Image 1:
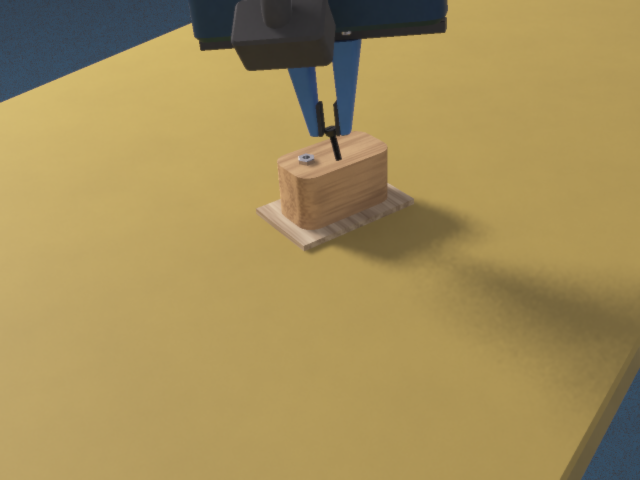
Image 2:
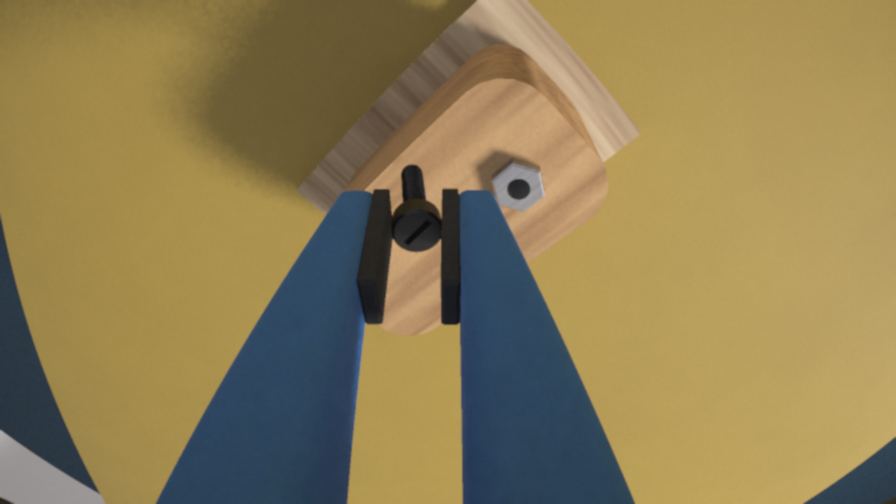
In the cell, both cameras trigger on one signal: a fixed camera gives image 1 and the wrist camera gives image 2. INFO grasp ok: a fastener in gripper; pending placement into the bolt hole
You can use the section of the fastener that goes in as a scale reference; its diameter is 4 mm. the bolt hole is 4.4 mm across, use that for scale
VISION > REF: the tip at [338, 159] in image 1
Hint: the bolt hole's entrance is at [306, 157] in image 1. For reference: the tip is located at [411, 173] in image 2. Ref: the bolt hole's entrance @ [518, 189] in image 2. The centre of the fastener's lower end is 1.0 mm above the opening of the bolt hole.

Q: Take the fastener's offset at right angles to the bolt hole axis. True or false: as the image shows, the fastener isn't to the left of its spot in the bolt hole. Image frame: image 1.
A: True
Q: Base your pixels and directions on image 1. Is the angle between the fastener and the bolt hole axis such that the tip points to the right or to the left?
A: right
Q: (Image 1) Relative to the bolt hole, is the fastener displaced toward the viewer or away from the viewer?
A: Toward the viewer
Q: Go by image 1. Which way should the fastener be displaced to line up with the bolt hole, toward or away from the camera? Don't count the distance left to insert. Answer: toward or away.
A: away
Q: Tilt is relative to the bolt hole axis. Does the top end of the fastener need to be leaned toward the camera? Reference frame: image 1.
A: Yes
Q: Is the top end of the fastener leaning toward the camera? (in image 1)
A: No
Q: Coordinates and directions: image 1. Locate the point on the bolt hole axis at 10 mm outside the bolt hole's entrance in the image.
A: [305, 141]
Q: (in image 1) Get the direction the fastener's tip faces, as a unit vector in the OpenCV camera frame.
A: [0.24, 0.83, 0.50]
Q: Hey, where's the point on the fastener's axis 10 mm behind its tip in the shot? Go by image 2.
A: [414, 200]
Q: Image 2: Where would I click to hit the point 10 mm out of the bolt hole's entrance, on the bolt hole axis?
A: [520, 217]
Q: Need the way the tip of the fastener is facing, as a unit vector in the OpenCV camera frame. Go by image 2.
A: [-0.11, -0.58, 0.81]
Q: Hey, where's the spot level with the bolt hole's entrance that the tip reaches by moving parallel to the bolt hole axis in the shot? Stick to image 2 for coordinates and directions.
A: [412, 171]
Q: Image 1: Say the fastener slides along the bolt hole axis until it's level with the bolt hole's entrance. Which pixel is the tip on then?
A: [338, 160]
